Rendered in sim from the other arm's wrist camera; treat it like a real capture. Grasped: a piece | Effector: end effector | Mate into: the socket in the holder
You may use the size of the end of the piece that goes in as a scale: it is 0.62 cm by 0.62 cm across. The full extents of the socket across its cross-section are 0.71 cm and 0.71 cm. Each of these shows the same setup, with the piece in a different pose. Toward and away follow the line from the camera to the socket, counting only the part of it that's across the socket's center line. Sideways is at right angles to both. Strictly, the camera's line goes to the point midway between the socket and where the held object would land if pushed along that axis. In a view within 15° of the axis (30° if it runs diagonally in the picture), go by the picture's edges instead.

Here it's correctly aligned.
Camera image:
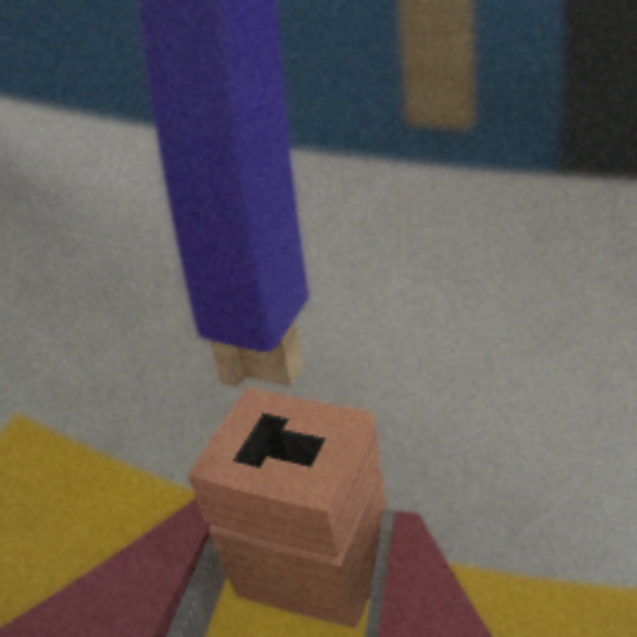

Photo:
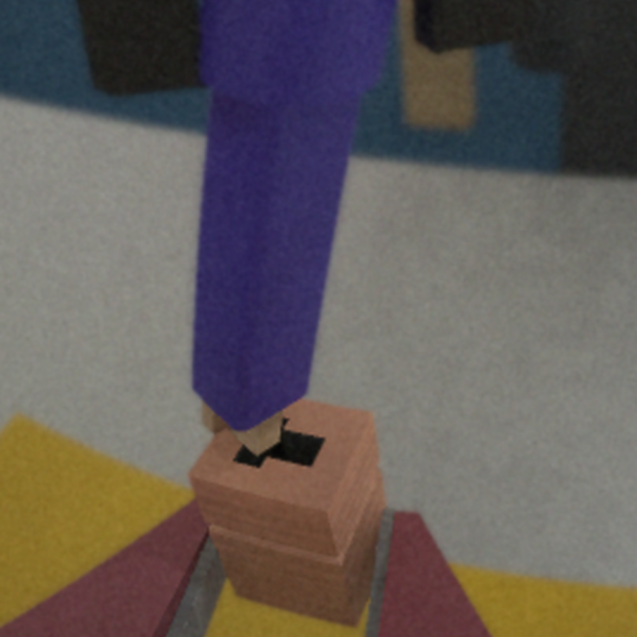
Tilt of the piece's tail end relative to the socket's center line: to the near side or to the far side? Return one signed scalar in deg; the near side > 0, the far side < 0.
8.8
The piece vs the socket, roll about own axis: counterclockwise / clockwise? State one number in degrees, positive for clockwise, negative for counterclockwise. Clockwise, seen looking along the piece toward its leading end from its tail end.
23.4
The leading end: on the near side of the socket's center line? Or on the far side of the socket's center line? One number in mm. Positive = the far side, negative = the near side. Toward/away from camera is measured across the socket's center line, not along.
1.9
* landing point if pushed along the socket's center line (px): (247, 437)

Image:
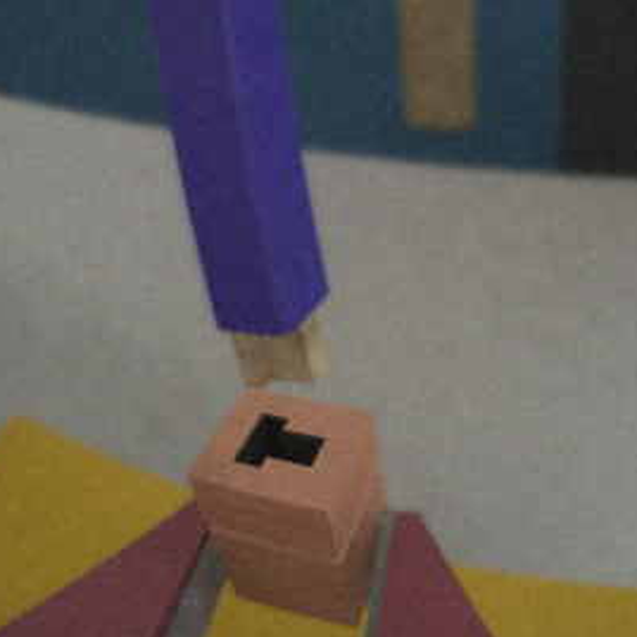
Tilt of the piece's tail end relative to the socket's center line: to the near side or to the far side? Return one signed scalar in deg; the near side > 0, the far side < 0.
-11.5
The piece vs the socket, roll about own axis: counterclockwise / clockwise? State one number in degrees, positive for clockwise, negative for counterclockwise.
1.8
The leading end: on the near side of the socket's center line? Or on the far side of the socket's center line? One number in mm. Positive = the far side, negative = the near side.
-1.2
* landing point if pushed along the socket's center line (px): (307, 449)

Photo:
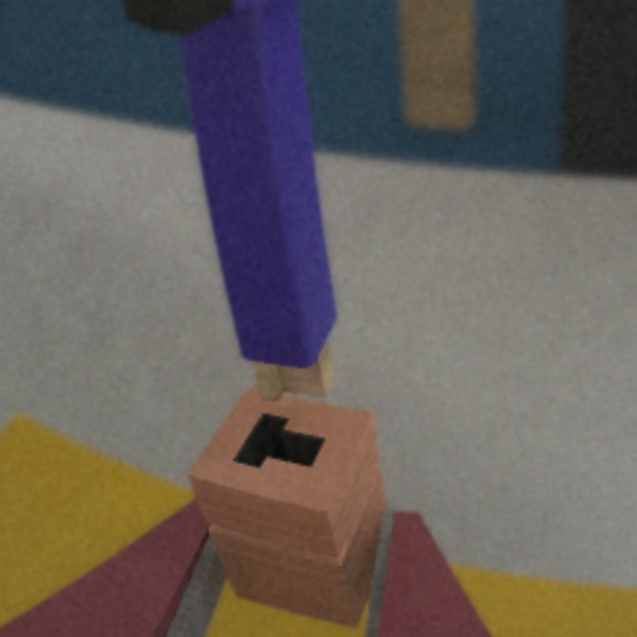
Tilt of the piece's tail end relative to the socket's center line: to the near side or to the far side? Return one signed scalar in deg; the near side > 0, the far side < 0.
-1.2
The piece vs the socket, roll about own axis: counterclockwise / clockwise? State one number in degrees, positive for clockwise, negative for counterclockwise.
-3.2
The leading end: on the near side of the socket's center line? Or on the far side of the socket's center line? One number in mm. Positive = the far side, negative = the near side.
4.9
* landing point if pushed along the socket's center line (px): (305, 408)
